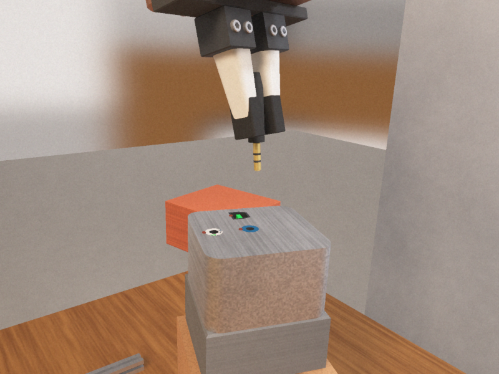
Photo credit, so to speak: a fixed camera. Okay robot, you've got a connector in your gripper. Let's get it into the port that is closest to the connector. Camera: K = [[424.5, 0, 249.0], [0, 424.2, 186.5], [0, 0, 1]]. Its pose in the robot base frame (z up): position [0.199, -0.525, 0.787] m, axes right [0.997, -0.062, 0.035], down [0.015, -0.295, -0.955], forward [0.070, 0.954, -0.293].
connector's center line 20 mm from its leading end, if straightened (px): (259, 130)
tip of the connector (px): (257, 170)
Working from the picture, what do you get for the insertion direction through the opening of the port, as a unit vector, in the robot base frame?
[0.00, 0.00, -1.00]
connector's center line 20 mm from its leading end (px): (256, 129)
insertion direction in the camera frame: [-0.04, 0.96, 0.29]
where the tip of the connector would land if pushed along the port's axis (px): (255, 227)
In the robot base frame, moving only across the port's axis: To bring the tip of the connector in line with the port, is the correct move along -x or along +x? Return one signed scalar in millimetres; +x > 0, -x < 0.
-3
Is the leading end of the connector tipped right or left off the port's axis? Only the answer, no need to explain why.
right
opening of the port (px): (250, 228)
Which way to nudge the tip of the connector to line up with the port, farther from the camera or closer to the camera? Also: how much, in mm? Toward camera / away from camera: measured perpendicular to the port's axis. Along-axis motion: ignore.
2 mm closer
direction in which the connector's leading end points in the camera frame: [0.04, 0.98, 0.18]
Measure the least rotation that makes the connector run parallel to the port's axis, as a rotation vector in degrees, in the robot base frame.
[7, 4, 0]
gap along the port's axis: 30 mm
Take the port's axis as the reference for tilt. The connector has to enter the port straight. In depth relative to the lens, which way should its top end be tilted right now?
Toward the lens
